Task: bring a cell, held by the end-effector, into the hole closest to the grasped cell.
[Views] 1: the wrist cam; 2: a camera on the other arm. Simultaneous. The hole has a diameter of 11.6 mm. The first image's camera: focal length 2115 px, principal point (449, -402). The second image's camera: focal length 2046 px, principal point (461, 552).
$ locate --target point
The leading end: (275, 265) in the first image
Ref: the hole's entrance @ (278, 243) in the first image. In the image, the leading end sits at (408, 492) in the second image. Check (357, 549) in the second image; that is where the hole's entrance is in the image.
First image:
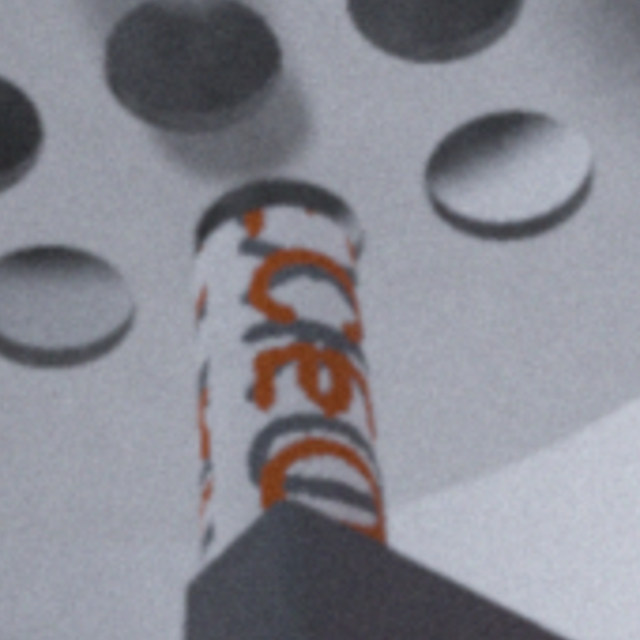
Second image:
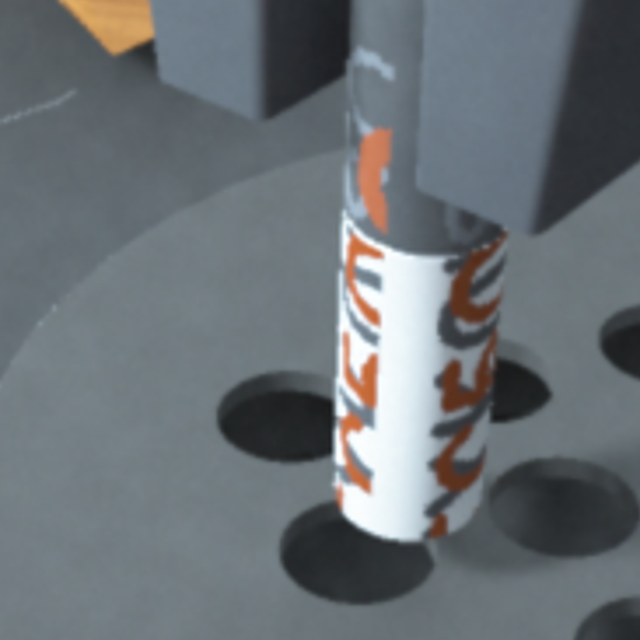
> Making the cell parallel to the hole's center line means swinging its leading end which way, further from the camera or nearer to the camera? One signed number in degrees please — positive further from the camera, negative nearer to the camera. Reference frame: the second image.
-3.2
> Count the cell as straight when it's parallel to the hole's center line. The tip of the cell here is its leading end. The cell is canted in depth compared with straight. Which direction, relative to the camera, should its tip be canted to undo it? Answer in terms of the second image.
Toward the camera
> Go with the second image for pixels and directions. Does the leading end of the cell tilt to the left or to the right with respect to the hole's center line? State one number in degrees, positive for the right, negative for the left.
-0.7
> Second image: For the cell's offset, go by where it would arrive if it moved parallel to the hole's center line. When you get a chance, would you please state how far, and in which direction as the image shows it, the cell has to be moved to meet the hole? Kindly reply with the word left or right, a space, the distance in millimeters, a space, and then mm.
left 3.5 mm
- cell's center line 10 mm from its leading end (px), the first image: (284, 384)
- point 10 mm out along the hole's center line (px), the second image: (361, 444)
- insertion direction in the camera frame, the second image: [-0.06, 0.74, 0.67]
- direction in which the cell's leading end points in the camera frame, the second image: [-0.07, 0.70, 0.71]
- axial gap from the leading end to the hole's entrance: 5.6 mm
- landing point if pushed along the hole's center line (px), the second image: (405, 549)
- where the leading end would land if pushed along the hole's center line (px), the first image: (276, 204)
